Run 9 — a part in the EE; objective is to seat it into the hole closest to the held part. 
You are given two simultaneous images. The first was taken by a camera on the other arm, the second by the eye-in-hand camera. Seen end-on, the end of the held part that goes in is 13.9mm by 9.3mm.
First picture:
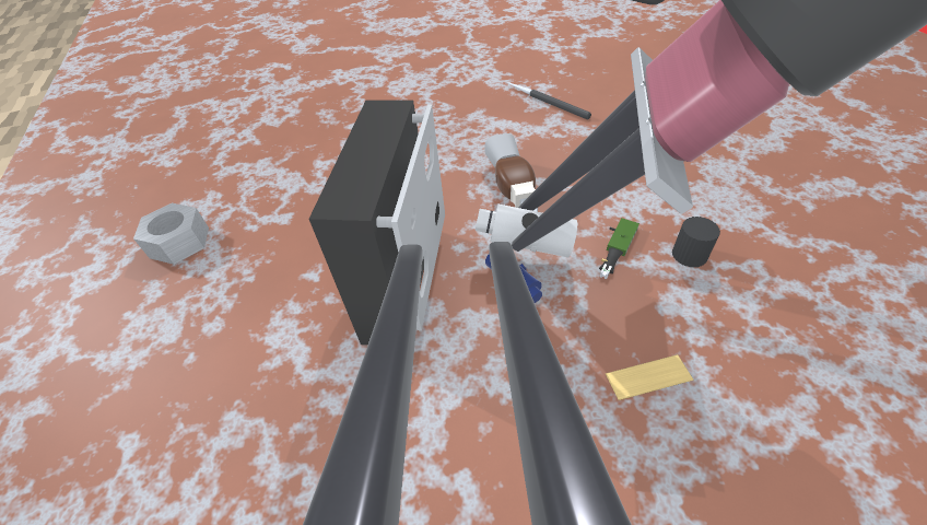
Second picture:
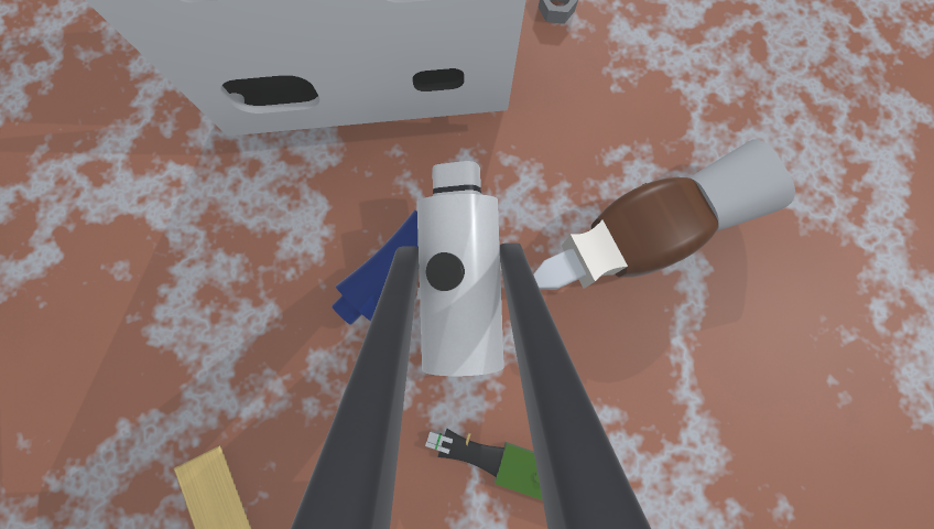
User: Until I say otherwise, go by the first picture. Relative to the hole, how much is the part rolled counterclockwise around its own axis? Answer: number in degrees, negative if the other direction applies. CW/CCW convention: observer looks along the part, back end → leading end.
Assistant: +20

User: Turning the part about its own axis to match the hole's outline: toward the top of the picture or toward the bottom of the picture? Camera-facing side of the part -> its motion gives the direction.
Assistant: up

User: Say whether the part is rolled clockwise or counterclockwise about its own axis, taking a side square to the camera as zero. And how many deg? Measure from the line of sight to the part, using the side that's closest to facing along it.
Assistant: clockwise, 26°

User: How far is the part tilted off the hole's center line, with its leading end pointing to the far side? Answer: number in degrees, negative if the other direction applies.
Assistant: -4

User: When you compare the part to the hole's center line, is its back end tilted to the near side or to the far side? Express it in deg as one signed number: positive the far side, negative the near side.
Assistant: +4

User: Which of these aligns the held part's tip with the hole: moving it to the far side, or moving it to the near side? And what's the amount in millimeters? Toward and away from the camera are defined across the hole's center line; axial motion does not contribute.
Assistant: near side, 6.4 mm

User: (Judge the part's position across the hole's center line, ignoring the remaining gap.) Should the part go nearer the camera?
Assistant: Yes

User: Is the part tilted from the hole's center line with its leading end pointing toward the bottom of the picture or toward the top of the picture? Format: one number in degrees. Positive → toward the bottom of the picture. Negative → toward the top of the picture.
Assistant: -10

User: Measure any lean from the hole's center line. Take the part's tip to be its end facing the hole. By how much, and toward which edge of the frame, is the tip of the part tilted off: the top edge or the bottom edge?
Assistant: 10° toward the top edge

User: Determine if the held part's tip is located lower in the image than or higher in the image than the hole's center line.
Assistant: lower

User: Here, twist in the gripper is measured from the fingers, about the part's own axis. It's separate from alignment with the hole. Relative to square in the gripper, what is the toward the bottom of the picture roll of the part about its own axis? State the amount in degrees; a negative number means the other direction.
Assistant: +20
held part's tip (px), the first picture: (477, 219)
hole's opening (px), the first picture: (437, 213)
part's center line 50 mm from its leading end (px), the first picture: (554, 235)
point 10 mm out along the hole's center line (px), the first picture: (452, 214)
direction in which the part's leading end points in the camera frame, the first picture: [-0.98, -0.20, 0.04]
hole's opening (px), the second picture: (438, 80)
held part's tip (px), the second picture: (456, 165)
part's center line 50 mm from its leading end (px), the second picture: (461, 331)
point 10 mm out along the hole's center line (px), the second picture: (441, 110)
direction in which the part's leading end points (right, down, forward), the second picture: [-0.03, -1.00, 0.03]
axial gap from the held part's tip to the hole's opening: 25.0 mm
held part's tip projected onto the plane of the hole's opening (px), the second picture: (448, 91)
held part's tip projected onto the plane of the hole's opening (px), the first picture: (438, 218)
